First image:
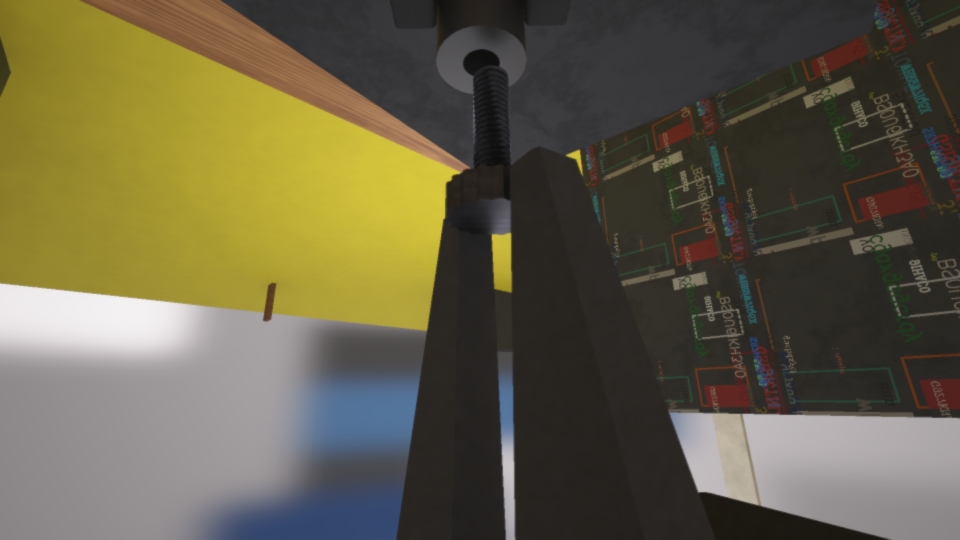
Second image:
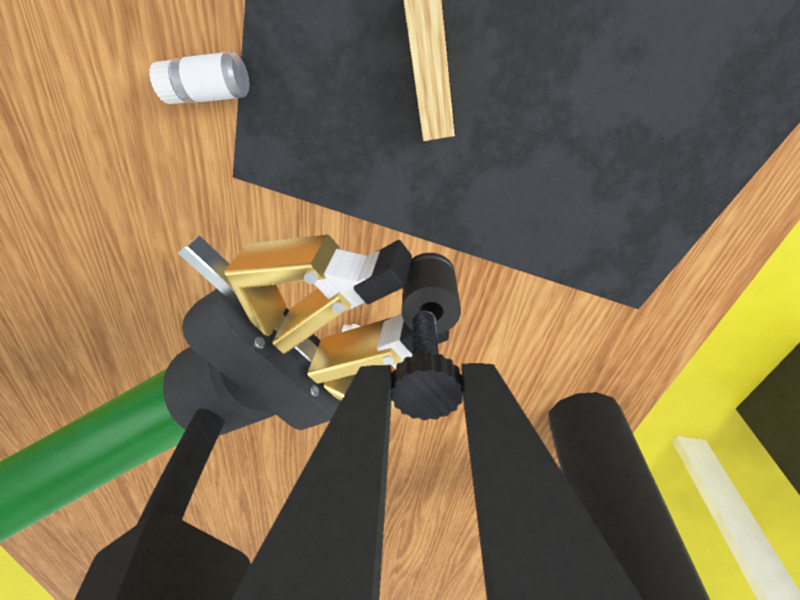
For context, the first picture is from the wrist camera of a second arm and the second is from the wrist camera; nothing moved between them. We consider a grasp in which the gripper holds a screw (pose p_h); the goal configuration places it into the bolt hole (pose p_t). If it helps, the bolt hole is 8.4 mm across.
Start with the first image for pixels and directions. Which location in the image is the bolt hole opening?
[481, 63]

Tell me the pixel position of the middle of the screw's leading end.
[490, 77]

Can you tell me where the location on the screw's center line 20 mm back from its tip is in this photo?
[492, 159]

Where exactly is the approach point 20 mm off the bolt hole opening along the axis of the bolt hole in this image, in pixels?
[482, 141]

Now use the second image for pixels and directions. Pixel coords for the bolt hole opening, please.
[431, 312]

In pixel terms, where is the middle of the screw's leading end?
[424, 319]

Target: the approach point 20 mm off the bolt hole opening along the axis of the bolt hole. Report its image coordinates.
[433, 351]

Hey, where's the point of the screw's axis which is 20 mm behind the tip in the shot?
[425, 361]

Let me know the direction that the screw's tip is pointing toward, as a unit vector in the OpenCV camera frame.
[0.03, -0.57, 0.82]

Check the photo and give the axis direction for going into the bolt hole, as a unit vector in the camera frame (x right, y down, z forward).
[0.03, -0.57, 0.82]

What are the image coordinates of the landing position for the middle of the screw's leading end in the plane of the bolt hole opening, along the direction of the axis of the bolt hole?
[423, 310]

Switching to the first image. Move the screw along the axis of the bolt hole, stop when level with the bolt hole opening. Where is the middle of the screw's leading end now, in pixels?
[490, 57]

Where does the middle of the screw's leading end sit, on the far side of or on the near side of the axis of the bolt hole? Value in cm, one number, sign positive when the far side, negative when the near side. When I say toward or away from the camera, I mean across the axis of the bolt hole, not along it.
-0.2

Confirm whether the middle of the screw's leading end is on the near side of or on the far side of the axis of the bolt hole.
near side

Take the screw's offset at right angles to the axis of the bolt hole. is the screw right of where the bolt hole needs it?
yes

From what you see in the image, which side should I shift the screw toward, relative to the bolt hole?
The left
